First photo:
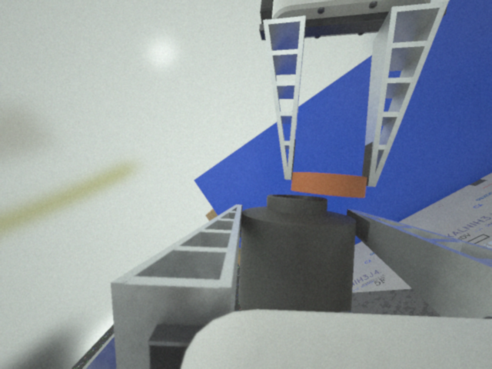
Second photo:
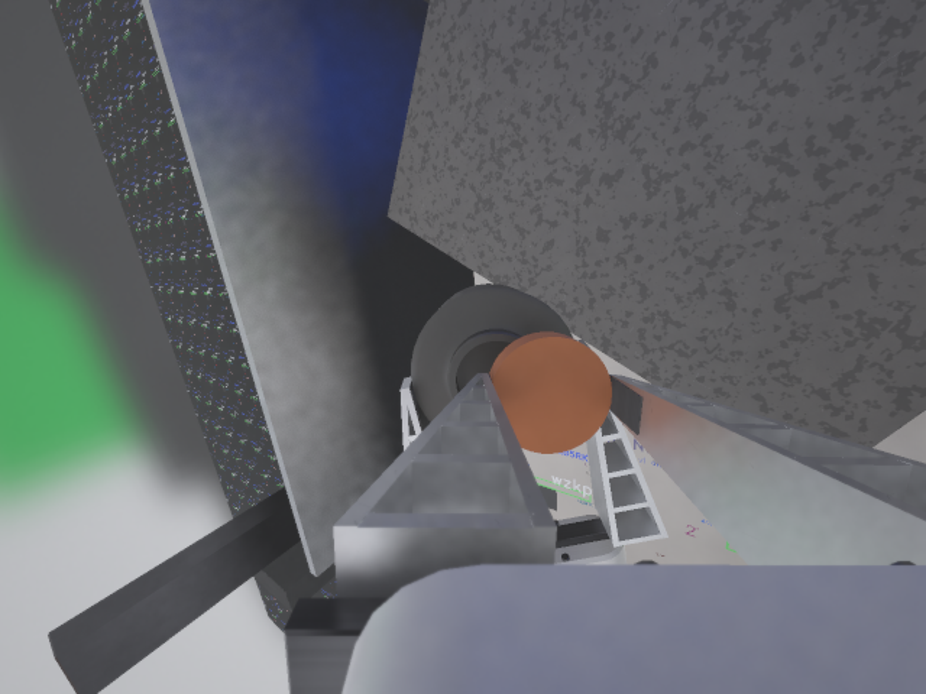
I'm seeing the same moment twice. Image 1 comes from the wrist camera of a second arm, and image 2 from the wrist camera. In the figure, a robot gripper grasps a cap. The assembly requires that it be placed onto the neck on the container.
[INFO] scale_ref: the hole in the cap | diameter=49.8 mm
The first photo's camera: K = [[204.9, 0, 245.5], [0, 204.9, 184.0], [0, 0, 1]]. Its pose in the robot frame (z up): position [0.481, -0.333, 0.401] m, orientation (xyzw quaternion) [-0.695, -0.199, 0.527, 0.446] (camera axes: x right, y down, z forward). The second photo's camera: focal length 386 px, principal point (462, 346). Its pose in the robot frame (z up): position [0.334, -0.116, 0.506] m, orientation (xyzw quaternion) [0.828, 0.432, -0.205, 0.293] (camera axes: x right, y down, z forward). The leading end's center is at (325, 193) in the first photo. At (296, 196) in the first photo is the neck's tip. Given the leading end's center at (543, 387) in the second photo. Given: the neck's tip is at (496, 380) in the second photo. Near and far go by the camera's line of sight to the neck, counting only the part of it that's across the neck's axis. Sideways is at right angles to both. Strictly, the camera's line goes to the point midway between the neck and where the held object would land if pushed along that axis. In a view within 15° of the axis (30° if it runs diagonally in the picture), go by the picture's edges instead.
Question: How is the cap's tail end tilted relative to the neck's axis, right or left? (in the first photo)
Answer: Right
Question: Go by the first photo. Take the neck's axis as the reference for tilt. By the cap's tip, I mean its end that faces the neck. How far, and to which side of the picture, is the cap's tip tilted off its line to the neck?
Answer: 3° to the left
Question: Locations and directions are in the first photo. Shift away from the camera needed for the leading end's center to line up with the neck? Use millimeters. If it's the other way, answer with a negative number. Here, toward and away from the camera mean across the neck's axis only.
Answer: 0.1
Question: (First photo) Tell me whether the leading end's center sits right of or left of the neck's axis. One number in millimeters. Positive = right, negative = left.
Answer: 22.4
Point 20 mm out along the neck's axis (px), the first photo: (297, 172)
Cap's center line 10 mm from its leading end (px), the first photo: (326, 180)
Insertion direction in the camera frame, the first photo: [-0.04, 1.00, 0.02]
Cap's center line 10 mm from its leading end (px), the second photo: (548, 393)
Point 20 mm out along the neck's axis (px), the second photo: (498, 393)
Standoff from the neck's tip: 3.9 mm
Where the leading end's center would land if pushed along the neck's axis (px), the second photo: (542, 384)
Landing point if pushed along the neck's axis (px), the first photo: (325, 198)
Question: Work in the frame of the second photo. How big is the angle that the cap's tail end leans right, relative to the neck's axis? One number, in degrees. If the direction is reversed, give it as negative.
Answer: 2
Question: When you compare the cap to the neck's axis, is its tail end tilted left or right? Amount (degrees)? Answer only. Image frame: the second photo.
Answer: Right, 2°
